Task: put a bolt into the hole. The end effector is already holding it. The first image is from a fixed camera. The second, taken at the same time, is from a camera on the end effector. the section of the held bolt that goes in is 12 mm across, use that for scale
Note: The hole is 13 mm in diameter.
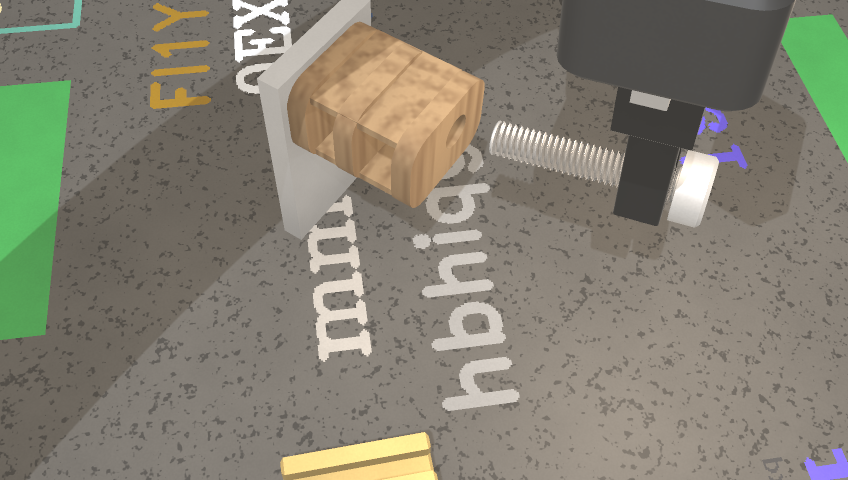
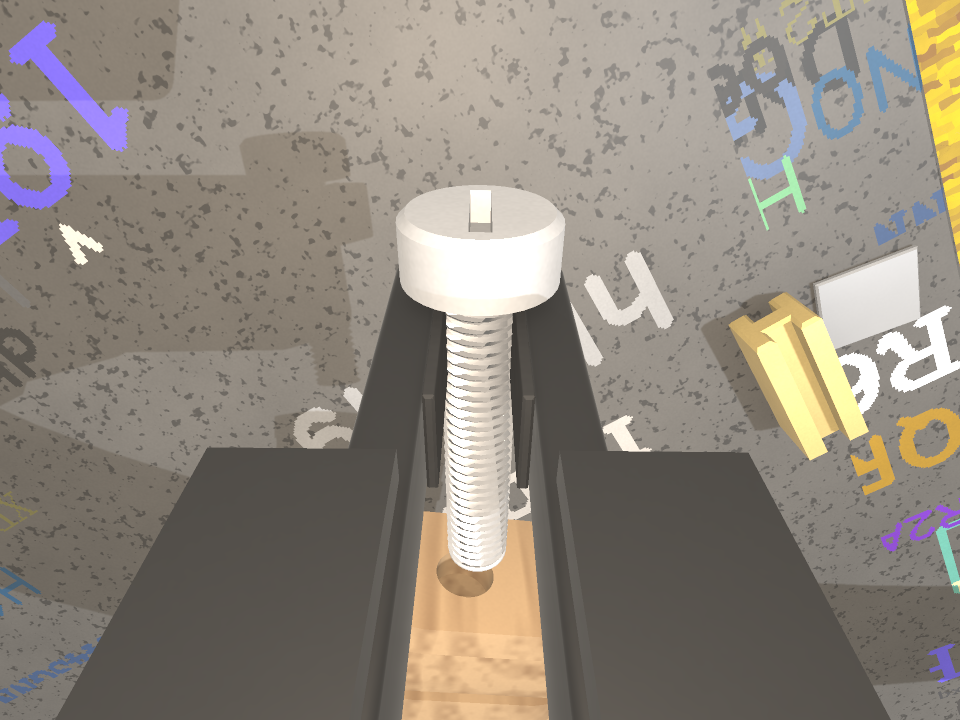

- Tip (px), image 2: [477, 548]
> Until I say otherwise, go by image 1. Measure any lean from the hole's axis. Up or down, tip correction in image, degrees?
Up 11°
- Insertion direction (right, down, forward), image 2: [-0.18, 0.87, 0.47]
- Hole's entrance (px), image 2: [465, 573]
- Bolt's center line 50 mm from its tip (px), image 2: [479, 339]
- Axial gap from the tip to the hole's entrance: 14.6 mm
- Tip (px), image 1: [494, 137]
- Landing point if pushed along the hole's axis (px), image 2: [465, 597]
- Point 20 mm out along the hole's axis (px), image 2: [481, 505]
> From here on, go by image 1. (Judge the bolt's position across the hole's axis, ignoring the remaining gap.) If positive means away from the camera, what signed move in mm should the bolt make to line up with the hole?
+4.9 mm
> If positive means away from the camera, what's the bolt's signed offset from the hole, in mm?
-4.9 mm
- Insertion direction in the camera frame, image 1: [-0.84, -0.47, 0.28]
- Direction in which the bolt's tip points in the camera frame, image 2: [-0.01, 0.82, 0.57]
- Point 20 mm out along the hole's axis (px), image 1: [506, 157]
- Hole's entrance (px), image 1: [455, 131]
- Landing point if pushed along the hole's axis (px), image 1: [457, 118]
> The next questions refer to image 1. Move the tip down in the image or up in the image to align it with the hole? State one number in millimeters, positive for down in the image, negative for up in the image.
4.2
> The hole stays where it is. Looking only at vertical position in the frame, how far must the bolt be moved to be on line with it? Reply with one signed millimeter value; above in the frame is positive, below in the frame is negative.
-4.2 mm
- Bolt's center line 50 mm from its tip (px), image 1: [643, 176]
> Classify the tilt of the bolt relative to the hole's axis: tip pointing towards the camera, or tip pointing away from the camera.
Towards
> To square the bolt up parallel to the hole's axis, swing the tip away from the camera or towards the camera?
Away
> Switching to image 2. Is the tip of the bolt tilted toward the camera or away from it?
away
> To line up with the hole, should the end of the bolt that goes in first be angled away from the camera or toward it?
toward
